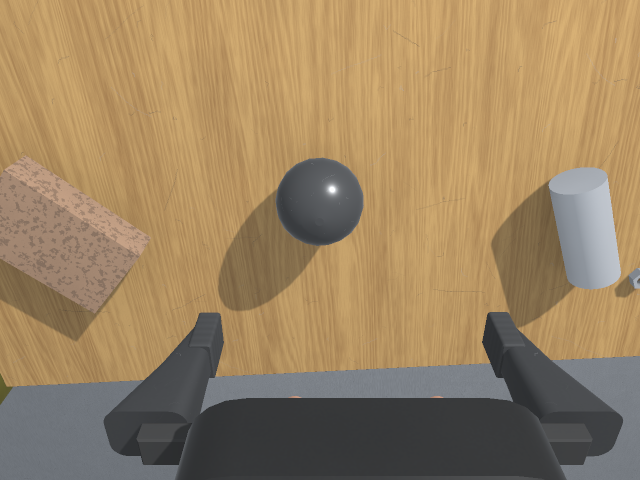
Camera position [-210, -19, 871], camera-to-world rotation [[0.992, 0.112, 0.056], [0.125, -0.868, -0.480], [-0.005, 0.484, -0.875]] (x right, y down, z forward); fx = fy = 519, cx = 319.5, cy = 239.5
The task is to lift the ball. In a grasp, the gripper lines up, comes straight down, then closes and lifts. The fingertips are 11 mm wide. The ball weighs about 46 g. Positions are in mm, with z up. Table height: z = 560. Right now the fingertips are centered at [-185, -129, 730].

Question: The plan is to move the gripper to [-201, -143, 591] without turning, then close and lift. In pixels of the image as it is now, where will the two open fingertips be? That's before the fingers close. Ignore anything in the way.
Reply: [234, 194] and [386, 194]

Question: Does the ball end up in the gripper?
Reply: Yes
